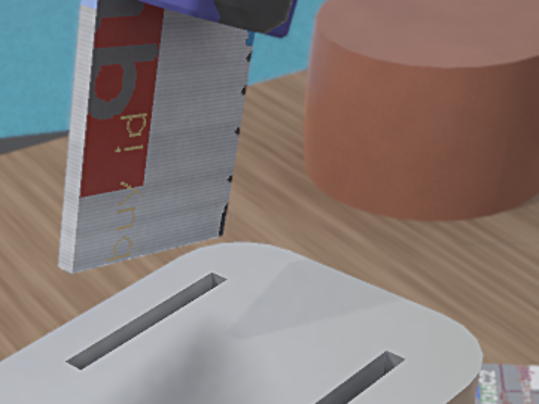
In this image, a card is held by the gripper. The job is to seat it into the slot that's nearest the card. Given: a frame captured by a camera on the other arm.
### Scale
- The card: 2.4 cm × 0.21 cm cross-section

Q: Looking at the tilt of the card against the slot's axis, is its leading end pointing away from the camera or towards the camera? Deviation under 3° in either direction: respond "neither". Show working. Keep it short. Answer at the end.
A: If it were straight, the card would be seen about 60° from end-on
It's seen about 71° from end-on
Its upper end leans 71 - 60 = 11° away from the camera, so its leading end points towards the camera
Answer: towards

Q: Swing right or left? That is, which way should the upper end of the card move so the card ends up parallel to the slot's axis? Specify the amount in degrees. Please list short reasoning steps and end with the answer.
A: Leading end at (145, 251)
20 mm back along its center line: (168, 61)
If it were straight, that would be at (137, 71)
The difference has a component of 32.3 px right
At about 10.07 px/mm, that's 32.3 / 10.07 = 3.2 mm
Its upper end leans asin(3.2 / 20) = 9° that way, so its leading end points left
Answer: left, 9°

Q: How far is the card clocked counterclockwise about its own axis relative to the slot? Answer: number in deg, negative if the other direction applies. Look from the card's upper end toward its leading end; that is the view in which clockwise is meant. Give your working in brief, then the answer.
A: Across its leading end, its midline runs from (138, 248) to (152, 254)
Matched to the slot, that would run from (138, 248) to (152, 254)
So it's rolled about 0°
Answer: 0

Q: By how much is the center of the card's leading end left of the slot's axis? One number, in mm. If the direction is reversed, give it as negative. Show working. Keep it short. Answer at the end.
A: Leading end at (145, 251), slot at (149, 318)
Gap along the axis ≈ 9.3 mm
Pushed straight in, it lands at (148, 323)
Its miss has a component of 1.5 px left
Scale that way ≈ 8.72 px/mm
Offset = 1.5 / 8.72 = 0.2 mm
Answer: 0.2

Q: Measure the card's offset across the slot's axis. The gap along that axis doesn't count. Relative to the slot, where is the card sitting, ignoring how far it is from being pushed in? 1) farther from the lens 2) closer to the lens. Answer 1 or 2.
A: 2

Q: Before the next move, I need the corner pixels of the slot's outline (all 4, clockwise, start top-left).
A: (64, 361), (211, 272), (227, 279), (80, 370)

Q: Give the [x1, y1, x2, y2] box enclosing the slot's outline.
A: [64, 272, 227, 370]

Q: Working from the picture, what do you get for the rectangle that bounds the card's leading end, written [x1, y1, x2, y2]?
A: [58, 231, 223, 274]

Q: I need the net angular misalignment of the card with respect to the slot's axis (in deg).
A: 14°
